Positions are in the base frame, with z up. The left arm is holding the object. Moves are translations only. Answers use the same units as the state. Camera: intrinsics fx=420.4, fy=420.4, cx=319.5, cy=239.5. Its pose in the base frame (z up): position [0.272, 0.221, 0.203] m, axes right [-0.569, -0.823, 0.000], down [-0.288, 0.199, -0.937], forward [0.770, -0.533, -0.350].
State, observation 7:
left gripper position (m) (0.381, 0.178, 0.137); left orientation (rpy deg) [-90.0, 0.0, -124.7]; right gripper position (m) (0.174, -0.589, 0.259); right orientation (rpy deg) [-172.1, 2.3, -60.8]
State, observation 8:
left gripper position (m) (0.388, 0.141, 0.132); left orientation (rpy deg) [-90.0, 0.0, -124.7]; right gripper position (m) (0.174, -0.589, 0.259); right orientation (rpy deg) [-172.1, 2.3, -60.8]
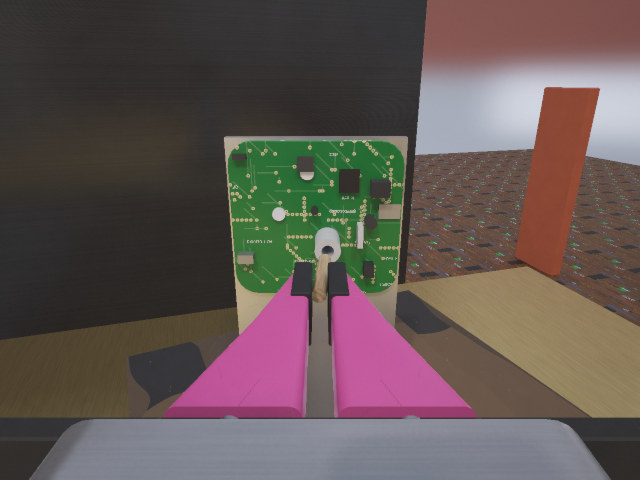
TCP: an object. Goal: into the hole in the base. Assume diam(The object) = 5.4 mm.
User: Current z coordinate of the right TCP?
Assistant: 0.259

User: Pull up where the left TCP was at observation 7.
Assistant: (0.381, 0.178, 0.137)

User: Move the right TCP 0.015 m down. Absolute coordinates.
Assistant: (0.174, -0.589, 0.244)
